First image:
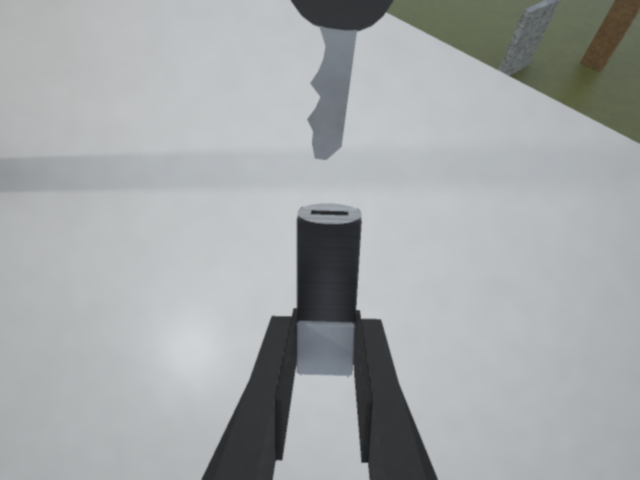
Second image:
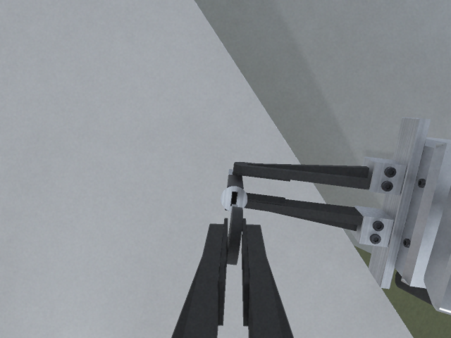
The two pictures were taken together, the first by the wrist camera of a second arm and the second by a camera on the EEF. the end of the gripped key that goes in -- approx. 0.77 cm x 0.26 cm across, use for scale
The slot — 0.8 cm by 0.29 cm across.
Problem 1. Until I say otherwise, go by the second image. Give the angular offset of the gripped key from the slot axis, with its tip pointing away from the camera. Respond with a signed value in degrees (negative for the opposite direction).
5
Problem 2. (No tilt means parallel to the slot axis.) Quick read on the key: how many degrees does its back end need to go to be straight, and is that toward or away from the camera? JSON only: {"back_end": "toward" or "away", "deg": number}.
{"back_end": "away", "deg": 5}
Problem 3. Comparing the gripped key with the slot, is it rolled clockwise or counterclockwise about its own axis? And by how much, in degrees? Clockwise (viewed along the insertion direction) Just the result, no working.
Clockwise, 1 degree
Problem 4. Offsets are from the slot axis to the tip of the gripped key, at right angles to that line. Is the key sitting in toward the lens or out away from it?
out
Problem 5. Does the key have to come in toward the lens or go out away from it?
in
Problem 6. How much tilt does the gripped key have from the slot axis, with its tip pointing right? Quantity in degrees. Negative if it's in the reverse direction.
-1
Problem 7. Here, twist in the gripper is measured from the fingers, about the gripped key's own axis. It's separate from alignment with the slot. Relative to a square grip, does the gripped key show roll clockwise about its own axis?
Yes
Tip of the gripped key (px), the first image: (320, 158)
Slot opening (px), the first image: (329, 213)
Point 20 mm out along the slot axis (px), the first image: (332, 115)
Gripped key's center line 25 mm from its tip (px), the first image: (336, 20)
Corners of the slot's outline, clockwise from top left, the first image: (311, 210), (348, 211), (348, 215), (310, 214)
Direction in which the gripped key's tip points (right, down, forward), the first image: [-0.13, 0.92, 0.38]
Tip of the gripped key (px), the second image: (233, 210)
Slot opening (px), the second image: (234, 199)
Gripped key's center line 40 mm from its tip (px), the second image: (234, 241)
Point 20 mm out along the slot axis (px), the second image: (233, 213)
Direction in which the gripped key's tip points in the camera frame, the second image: [-0.01, -0.13, 0.99]
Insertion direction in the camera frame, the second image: [0.00, -0.22, 0.98]
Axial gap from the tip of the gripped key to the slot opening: 12 mm
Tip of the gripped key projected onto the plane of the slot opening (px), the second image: (233, 202)
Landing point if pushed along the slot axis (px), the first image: (319, 212)
